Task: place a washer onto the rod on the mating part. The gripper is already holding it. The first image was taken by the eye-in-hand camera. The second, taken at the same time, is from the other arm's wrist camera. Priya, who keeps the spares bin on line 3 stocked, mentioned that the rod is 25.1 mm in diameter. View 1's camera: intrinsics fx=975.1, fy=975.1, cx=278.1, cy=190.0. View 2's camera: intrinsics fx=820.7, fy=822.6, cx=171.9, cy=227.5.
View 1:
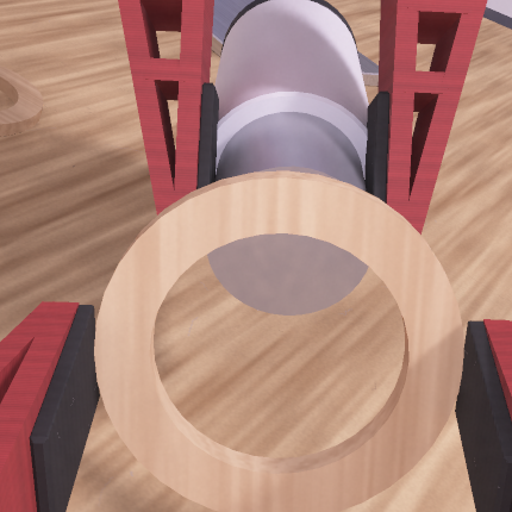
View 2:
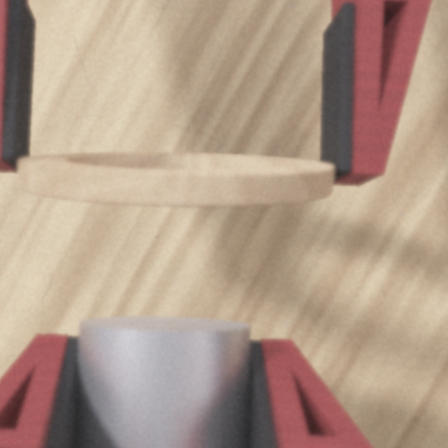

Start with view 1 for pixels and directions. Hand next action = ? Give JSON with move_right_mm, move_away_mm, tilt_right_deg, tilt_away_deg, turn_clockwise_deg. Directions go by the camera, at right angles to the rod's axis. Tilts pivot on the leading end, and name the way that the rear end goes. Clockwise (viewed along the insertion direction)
{"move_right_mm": 1.4, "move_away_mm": -4.4, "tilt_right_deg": -1, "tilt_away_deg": 10, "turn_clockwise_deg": 0}
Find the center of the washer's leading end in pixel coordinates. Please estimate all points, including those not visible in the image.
(279, 344)
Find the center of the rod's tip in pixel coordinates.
(289, 243)
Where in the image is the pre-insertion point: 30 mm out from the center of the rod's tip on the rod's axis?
(289, 359)
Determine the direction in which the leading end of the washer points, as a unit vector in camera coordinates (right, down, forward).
[0.00, -0.25, 0.97]
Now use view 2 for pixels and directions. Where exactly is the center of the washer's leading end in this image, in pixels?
(175, 187)
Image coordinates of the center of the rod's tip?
(164, 323)
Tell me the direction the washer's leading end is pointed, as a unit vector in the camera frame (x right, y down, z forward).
[-0.02, 0.99, 0.15]
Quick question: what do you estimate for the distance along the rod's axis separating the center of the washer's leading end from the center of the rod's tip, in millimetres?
20
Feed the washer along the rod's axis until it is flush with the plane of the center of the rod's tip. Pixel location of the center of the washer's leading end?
(172, 320)
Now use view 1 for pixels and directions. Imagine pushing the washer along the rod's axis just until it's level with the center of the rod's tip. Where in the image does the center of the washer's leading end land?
(280, 269)
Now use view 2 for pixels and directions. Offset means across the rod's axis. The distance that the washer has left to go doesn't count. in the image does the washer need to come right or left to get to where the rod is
left
